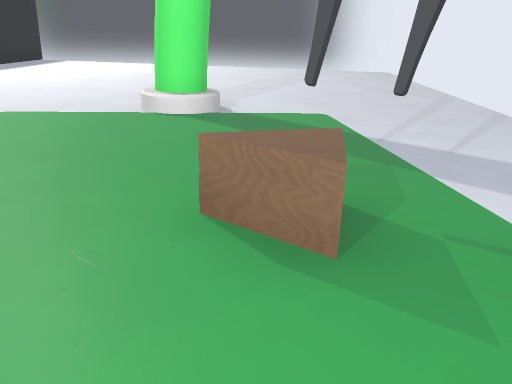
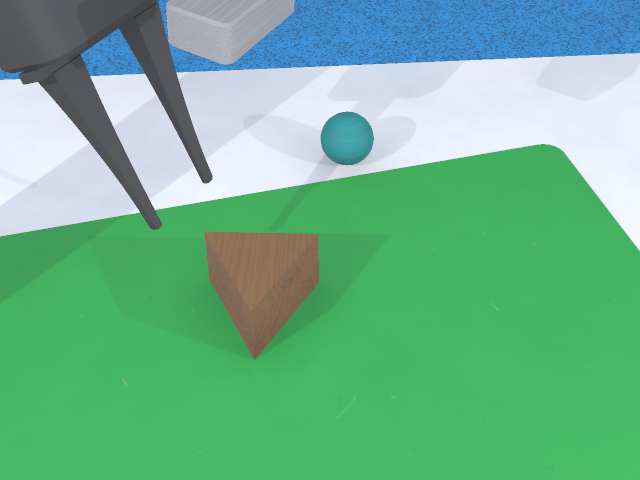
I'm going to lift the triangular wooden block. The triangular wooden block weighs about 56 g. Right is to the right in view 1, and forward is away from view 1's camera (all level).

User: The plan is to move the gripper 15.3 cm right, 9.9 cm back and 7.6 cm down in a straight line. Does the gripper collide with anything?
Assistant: Yes
